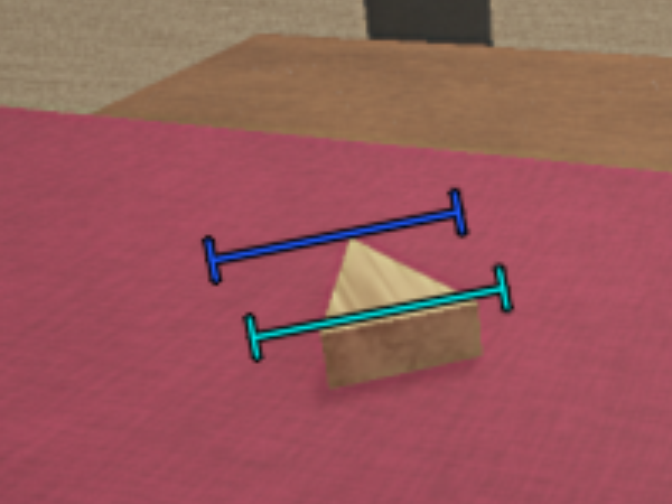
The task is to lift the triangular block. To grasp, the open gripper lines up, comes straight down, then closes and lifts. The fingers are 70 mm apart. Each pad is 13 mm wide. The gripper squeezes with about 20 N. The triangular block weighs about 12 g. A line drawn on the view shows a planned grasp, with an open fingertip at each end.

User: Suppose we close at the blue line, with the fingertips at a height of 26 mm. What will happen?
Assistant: A finger catches its edge, and pushes it aside.
